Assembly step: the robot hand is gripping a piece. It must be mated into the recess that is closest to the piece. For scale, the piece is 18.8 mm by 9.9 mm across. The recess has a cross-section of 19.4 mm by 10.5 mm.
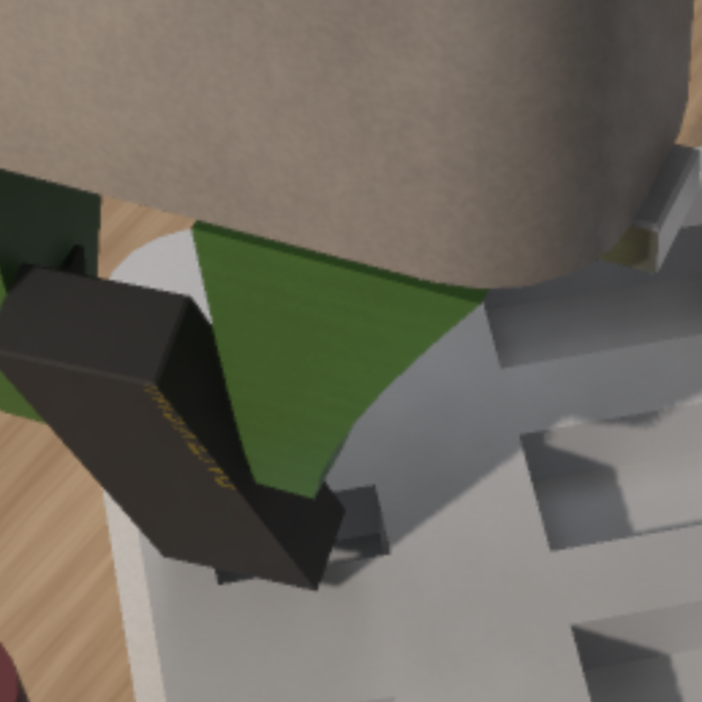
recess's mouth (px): (297, 534)
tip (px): (255, 534)
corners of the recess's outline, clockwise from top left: (204, 514), (375, 484), (391, 554), (217, 585)
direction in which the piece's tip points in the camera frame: [0.19, 0.44, 0.88]
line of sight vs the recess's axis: 40 degrees
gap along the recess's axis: 2.5 mm
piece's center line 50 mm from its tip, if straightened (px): (212, 216)
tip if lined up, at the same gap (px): (295, 519)
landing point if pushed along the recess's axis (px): (257, 549)
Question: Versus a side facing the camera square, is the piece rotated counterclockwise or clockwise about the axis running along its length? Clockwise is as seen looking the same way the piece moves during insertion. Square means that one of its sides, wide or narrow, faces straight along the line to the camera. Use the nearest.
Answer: counterclockwise
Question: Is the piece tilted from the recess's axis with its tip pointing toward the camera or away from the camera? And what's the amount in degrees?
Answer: away, 15 degrees
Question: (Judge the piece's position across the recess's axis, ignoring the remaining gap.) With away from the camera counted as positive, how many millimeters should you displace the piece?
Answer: 1.4 mm
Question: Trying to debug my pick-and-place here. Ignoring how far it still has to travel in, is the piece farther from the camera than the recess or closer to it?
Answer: Closer
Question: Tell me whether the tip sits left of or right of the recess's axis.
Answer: left
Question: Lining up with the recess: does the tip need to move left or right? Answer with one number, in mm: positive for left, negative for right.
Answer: -4.6
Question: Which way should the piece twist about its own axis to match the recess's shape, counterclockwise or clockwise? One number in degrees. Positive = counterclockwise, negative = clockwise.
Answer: +32
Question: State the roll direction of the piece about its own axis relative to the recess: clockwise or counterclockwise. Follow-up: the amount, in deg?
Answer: clockwise, 32 degrees
